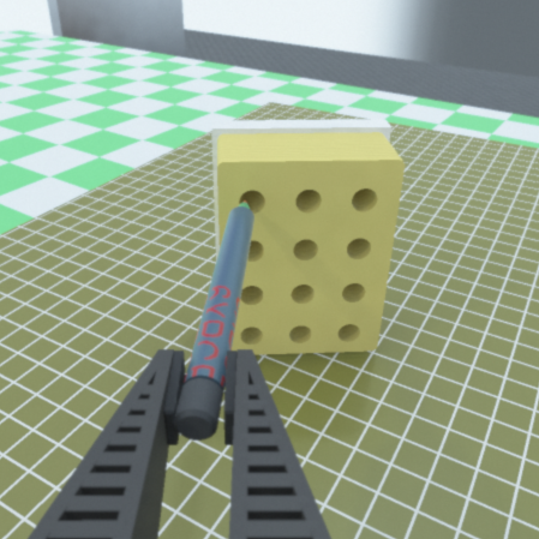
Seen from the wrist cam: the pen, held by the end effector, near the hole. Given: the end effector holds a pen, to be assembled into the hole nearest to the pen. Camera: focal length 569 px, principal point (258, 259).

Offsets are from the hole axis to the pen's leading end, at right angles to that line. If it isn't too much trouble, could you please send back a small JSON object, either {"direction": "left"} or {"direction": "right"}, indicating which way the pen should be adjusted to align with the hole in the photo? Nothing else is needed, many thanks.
{"direction": "right"}
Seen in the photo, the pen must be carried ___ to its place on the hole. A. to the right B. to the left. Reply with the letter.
A
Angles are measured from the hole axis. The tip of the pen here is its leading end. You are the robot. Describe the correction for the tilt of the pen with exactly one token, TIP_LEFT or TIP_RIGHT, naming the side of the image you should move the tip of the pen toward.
TIP_LEFT
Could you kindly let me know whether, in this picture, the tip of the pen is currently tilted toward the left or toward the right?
The tip is tilted toward the right.
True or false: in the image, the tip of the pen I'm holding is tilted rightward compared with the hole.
True
